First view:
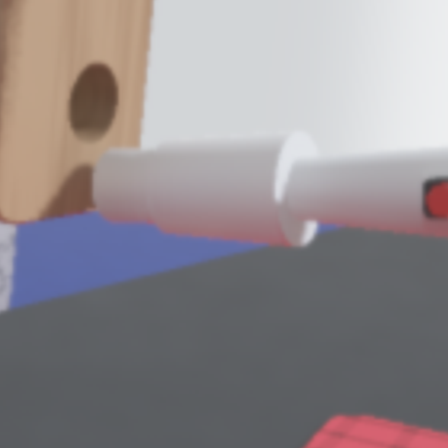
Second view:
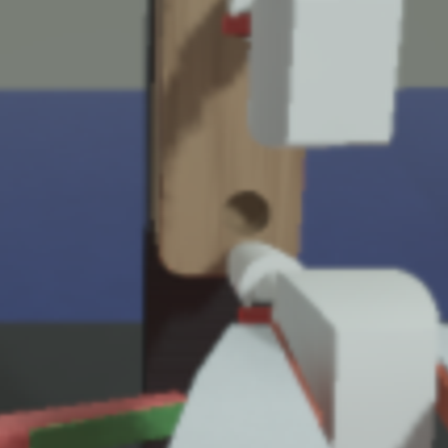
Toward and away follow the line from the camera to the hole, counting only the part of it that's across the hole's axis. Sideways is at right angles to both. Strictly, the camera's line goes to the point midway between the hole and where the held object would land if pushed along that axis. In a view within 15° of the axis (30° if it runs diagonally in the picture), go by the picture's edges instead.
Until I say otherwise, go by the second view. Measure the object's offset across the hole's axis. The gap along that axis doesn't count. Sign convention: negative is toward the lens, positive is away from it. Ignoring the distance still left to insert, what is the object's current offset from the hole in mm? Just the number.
8
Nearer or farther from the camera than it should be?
farther
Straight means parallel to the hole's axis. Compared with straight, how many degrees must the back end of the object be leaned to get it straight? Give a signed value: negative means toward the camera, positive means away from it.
+6°
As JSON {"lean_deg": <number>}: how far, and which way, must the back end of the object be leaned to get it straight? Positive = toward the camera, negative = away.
{"lean_deg": -6}
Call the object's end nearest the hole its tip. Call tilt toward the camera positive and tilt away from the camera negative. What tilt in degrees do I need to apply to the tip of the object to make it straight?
+6°
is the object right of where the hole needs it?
no
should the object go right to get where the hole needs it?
yes
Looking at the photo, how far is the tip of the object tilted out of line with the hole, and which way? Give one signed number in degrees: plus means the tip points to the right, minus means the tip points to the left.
-7°
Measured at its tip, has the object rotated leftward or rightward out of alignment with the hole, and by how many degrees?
Leftward, 7°
